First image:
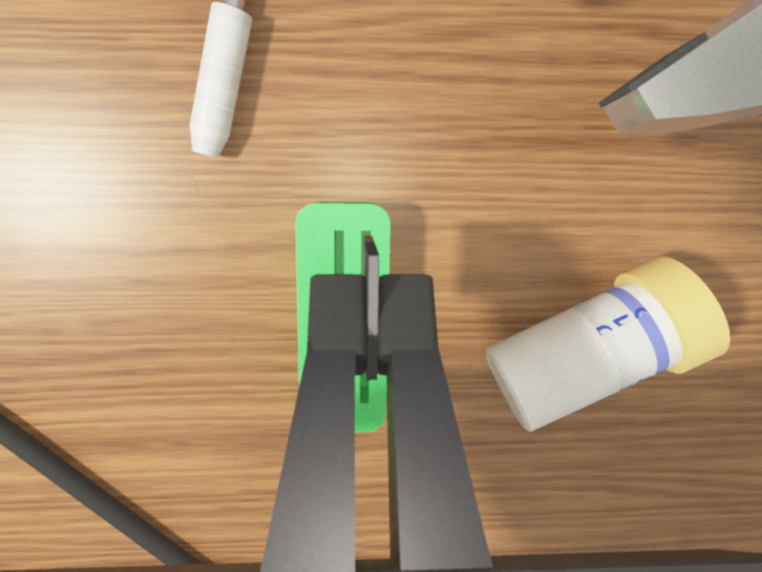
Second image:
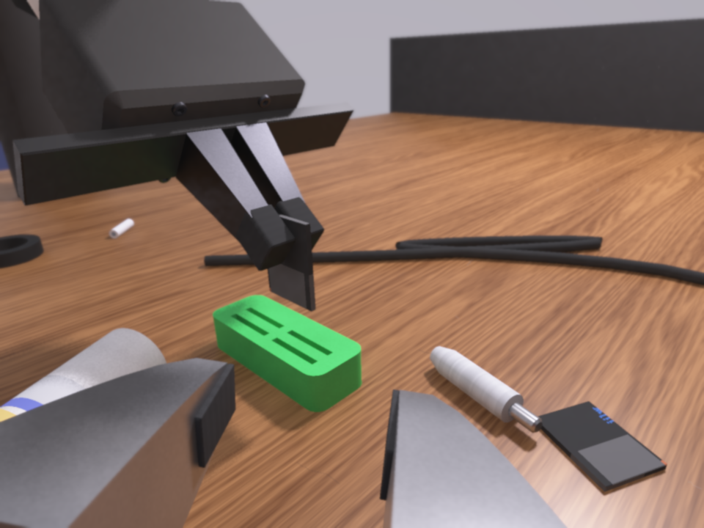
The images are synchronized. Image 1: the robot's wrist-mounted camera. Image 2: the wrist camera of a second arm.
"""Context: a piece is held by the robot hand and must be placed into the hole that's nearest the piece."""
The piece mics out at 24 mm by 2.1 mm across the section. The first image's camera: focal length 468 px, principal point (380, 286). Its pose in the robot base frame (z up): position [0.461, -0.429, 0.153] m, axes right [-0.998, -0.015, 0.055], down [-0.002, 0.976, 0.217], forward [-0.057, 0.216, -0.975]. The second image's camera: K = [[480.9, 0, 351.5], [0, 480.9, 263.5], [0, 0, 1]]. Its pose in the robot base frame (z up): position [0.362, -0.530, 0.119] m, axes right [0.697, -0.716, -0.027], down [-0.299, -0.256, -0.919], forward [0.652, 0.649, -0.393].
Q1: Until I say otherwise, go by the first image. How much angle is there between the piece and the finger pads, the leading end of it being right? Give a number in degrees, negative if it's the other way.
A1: 0
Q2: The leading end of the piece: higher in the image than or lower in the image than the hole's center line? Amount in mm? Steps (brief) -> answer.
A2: Leading end at (367, 283), hole at (365, 272)
Gap along the axis ≈ 22.2 mm
Pushed straight in, it lands at (365, 267)
Its miss has a component of 5.0 px up in the image
Scale that way ≈ 3.32 px/mm
Offset = 5.0 / 3.32 = 1.5 mm
=> higher, 1.5 mm
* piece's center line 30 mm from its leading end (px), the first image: (372, 316)
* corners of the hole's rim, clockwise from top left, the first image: (361, 230), (371, 230), (369, 312), (360, 312)
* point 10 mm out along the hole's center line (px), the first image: (366, 279)
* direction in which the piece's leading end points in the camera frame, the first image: [-0.06, -0.22, 0.97]
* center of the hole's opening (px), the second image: (293, 350)
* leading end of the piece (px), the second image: (291, 300)
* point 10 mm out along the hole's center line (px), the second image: (291, 327)
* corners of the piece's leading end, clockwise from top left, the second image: (269, 291), (274, 289), (315, 309), (311, 312)
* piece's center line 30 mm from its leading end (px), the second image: (285, 222)
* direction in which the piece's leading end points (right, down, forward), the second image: [0.03, 0.92, 0.40]
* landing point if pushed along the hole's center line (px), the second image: (296, 351)
